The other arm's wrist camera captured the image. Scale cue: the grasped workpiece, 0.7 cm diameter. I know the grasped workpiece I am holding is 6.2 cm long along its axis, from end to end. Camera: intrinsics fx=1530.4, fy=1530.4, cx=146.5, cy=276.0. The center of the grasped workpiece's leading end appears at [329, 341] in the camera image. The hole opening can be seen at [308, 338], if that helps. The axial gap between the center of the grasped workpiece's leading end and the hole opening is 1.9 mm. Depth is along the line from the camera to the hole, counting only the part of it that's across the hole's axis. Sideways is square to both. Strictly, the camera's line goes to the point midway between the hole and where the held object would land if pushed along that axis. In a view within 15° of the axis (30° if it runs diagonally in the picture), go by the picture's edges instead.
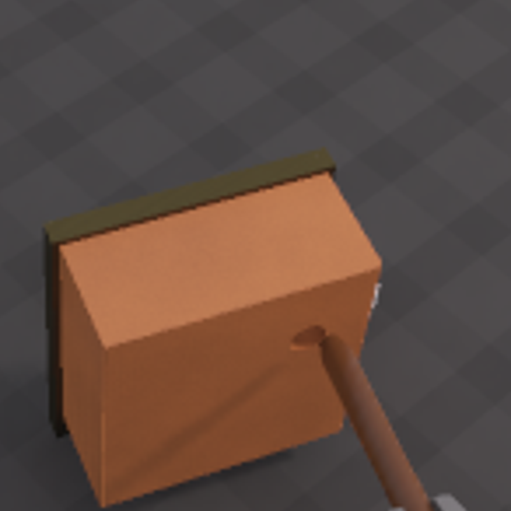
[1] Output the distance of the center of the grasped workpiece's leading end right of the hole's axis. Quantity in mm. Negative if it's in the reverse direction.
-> 3.7

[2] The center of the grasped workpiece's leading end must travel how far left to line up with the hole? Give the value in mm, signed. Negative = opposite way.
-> 3.7

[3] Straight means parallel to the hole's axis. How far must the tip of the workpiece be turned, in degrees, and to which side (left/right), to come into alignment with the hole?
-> 2 degrees, left
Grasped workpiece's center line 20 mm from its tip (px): [367, 417]
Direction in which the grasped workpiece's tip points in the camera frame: [-0.32, -0.76, 0.57]
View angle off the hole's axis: 61 degrees
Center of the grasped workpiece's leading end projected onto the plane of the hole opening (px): [325, 334]
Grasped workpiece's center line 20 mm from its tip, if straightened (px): [370, 416]
